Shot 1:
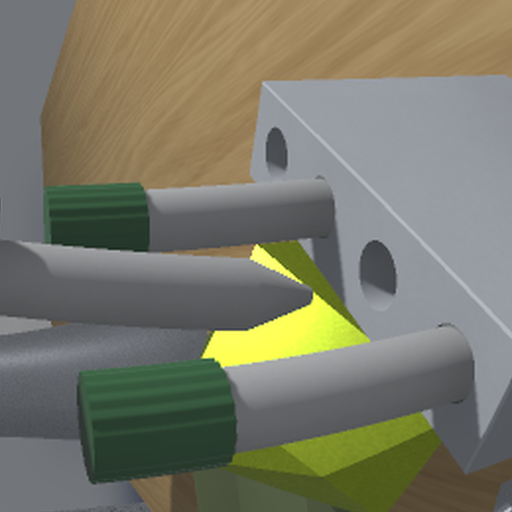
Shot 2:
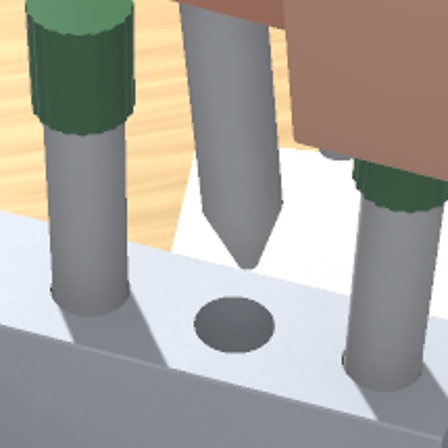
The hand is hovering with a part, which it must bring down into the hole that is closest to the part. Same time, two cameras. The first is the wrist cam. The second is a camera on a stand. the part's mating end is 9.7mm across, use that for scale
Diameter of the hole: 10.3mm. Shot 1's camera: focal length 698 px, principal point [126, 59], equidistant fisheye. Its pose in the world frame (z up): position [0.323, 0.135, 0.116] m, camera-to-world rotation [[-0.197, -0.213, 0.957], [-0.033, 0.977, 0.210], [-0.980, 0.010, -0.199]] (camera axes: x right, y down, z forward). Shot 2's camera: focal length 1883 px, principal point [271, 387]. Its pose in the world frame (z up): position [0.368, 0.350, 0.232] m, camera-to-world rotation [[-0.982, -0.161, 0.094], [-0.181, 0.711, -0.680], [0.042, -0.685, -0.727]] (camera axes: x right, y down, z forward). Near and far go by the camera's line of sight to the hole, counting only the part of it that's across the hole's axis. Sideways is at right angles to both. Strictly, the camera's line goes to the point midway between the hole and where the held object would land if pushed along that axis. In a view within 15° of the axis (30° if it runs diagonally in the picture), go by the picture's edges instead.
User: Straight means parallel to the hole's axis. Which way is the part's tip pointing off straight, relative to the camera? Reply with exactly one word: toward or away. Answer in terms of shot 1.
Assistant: toward
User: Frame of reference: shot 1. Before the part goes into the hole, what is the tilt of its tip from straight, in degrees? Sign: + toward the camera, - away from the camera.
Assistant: +3°
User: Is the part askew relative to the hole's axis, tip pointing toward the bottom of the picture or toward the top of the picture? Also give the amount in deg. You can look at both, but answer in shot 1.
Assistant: Down, 8°
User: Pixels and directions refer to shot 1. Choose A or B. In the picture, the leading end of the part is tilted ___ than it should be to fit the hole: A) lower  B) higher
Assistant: A
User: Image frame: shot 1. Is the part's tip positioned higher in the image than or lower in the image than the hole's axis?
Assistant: Lower
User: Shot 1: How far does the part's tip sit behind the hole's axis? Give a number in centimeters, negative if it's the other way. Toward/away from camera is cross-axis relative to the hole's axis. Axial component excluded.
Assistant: -0.1
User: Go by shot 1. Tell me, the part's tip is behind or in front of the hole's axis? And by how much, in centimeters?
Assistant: In front, 0.1 cm
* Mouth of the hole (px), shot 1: [377, 275]
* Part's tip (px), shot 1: [309, 296]
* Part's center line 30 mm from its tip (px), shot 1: [83, 285]
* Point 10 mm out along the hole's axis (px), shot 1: [314, 285]
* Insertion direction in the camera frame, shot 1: [0.98, -0.01, 0.20]
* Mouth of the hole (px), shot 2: [234, 324]
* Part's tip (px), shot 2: [248, 264]
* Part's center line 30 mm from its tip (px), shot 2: [227, 48]
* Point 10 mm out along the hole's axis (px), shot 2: [236, 266]
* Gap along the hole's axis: 1.1 cm
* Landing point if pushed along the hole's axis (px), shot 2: [245, 330]
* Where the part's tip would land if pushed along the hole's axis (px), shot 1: [381, 284]
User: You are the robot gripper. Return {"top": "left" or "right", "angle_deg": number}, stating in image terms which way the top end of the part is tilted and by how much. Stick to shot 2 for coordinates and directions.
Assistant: {"top": "left", "angle_deg": 7}
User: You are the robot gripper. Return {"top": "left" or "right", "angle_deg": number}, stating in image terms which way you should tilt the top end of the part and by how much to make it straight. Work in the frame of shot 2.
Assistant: {"top": "right", "angle_deg": 7}
